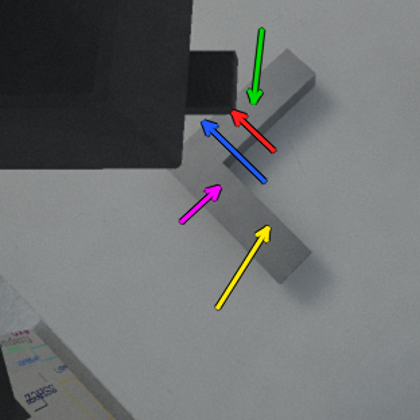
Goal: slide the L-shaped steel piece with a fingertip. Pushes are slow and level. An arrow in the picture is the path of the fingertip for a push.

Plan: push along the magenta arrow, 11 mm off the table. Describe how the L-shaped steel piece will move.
It slides along with almost no turn.
